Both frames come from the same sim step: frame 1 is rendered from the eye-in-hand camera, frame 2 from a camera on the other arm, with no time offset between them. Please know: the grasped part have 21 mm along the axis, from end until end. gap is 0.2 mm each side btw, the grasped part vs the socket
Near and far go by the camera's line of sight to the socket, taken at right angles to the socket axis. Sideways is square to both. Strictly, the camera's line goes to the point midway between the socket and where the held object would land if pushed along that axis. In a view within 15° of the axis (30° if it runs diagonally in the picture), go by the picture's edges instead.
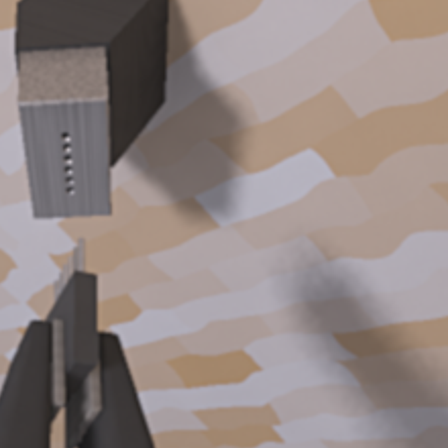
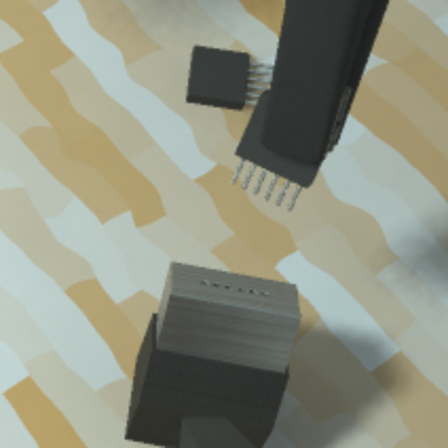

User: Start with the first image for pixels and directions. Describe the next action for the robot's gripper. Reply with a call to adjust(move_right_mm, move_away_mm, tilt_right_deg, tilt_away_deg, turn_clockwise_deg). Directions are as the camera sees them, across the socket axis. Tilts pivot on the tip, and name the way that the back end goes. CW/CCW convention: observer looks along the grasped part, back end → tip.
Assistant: adjust(0.1, -0.1, 1, -8, -21)
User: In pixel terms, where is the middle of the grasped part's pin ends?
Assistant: (69, 261)
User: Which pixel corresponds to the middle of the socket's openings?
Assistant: (68, 164)
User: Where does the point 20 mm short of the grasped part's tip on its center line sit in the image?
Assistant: (68, 378)
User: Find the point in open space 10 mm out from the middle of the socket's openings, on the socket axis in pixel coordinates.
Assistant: (68, 205)
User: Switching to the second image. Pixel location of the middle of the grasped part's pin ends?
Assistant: (260, 196)
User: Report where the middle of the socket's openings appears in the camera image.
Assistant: (234, 288)
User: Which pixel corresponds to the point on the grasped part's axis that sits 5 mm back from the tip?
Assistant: (269, 176)
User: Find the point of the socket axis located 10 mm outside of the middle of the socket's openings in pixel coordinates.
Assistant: (245, 247)
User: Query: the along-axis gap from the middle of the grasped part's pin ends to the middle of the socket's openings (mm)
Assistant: 22.3 mm
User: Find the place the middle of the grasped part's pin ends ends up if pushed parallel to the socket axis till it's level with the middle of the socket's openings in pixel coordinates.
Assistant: (235, 288)
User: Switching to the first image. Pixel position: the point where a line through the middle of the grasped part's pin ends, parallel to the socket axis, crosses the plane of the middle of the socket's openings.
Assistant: (67, 164)
